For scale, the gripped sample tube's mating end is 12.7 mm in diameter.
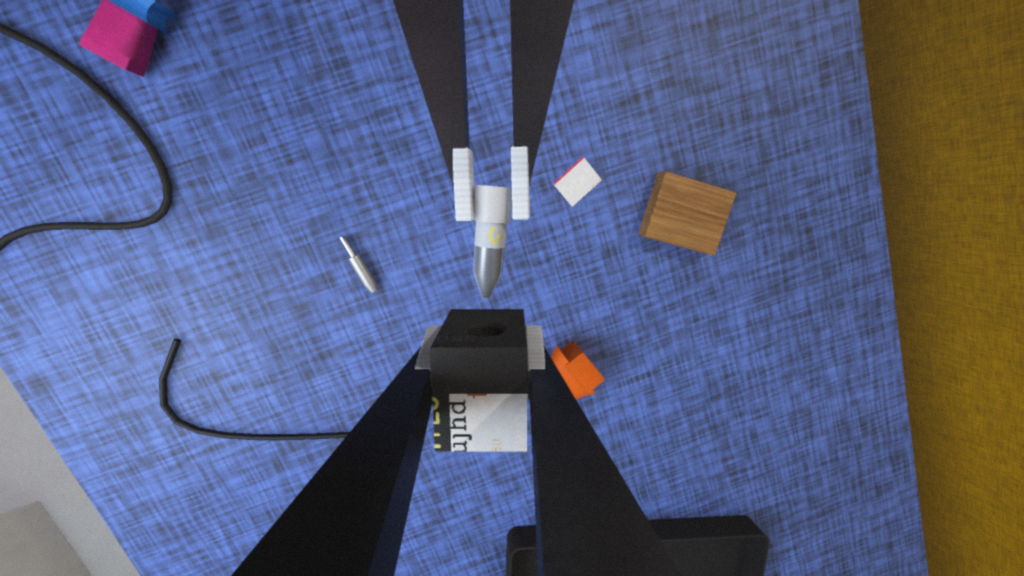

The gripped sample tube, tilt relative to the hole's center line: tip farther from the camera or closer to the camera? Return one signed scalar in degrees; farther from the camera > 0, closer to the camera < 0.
1
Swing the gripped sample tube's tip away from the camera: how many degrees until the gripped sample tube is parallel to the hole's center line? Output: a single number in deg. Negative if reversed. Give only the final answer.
-1
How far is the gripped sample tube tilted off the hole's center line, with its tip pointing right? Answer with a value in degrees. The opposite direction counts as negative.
-5
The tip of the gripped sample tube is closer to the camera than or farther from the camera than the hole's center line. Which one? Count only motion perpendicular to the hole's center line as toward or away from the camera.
farther
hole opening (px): [485, 329]
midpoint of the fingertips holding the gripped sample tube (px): [493, 219]
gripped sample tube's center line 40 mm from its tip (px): [492, 204]
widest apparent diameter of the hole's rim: 37 px
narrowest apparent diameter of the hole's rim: 12 px
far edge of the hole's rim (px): [485, 323]
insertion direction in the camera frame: [0.00, 0.97, 0.22]
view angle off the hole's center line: 71°
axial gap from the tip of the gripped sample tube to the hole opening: 5.5 mm
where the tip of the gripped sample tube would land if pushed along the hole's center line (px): [486, 311]
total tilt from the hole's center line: 5°
